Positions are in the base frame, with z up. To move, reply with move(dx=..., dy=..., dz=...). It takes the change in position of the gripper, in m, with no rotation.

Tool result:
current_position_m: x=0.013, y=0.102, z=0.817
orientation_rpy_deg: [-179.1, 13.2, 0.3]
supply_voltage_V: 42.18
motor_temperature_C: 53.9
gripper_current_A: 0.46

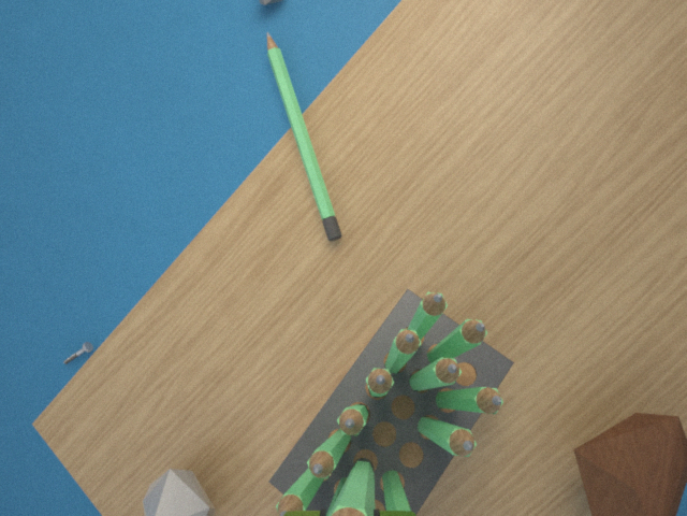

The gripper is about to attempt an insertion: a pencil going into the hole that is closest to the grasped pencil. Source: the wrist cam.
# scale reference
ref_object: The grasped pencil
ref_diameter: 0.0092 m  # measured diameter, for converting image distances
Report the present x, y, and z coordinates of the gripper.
x=0.013, y=0.102, z=0.817
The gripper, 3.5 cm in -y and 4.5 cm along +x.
move(dx=0.045, dy=-0.035, dz=0.000)
